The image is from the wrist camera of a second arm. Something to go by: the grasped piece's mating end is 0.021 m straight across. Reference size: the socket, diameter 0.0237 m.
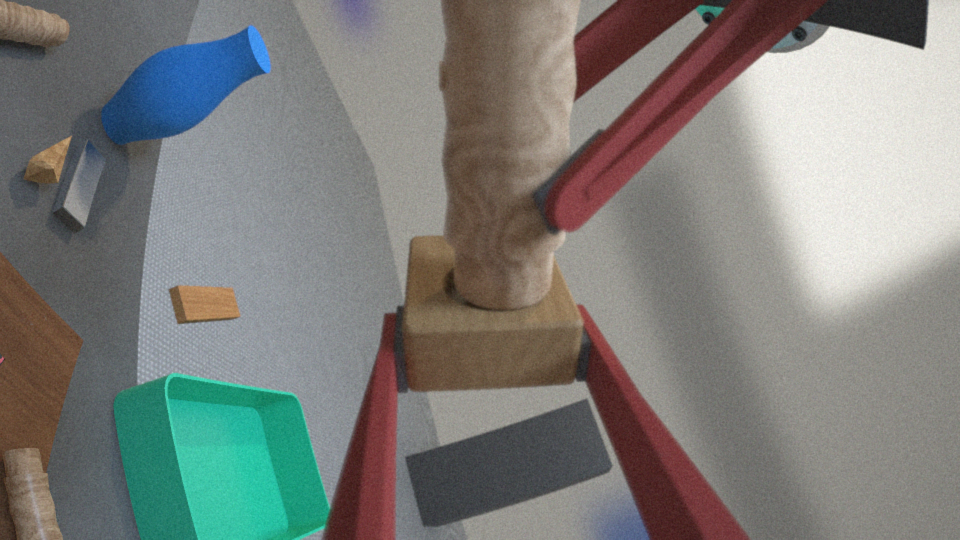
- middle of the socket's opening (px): (496,282)
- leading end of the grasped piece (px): (502,284)
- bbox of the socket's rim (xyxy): [442, 258, 549, 311]
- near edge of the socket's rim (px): (494,311)
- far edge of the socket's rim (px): (497,258)
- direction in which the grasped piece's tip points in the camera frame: [-0.02, 0.87, 0.49]
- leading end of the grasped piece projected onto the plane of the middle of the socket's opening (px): (502,285)
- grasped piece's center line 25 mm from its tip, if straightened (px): (507,175)

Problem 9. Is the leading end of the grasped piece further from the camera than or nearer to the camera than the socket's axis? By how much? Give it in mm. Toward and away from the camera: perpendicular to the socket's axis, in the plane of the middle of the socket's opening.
1.3 mm nearer

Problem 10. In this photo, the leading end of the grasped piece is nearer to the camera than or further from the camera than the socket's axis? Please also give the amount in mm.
1.3 mm nearer

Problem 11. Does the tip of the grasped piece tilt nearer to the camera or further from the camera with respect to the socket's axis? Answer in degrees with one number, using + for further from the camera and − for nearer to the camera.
0.4

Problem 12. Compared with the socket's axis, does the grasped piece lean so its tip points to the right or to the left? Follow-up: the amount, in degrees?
0.5° right
